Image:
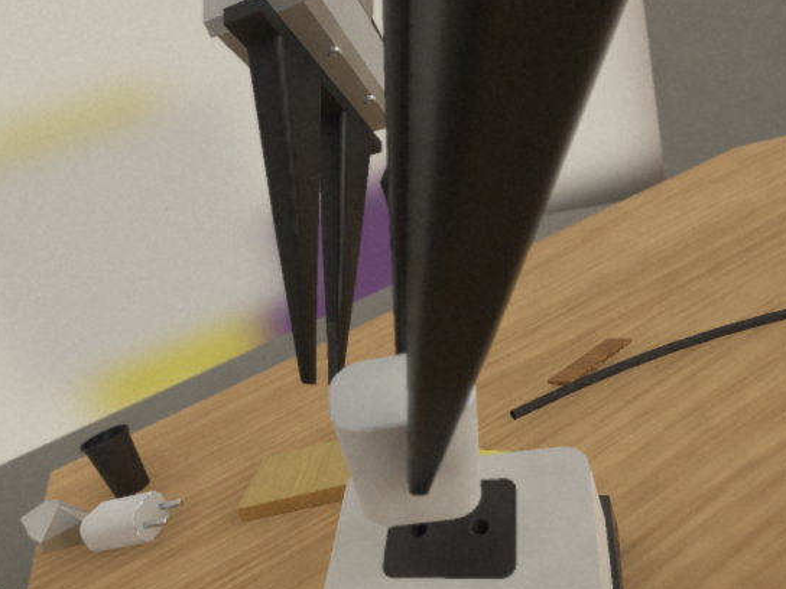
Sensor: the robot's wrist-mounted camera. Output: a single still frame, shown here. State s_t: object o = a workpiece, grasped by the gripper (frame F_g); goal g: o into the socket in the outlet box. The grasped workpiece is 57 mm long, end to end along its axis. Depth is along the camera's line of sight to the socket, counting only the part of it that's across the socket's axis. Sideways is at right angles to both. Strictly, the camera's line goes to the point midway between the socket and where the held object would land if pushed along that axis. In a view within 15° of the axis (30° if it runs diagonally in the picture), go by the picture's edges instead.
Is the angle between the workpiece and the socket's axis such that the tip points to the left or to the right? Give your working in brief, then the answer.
Tip at (424, 519)
50 mm back along its center line: (402, 407)
If it were straight, that would be at (352, 420)
The difference has a component of 48.2 px to the right
At about 4.18 px/mm, that's 48.2 / 4.18 = 11.5 mm
Its back end leans asin(11.5 / 50) = 13° that way, so its tip points to the left
Answer: left
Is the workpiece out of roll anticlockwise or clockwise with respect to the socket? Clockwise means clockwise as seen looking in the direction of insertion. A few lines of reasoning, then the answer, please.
Across its tip, its midline runs from (386, 523) to (463, 514)
Matched to the socket, that would run from (386, 516) to (464, 522)
So it's rolled about 13° anticlockwise
Answer: anticlockwise
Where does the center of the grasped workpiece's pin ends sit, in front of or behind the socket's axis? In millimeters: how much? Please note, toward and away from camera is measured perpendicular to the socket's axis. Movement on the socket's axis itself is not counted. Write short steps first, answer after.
Tip at (424, 519), socket at (448, 527)
Gap along the axis ≈ 5.7 mm
Pushed straight in, it lands at (431, 528)
Its miss has a component of 9.1 px away from the viewer
Scale that way ≈ 2.84 px/mm
Offset = 9.1 / 2.84 = 3.2 mm
Answer: behind, 3.2 mm
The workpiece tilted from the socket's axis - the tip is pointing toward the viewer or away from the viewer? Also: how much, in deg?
away, 6°
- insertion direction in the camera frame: [0.47, 0.61, 0.64]
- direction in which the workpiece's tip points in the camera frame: [0.23, 0.67, 0.70]
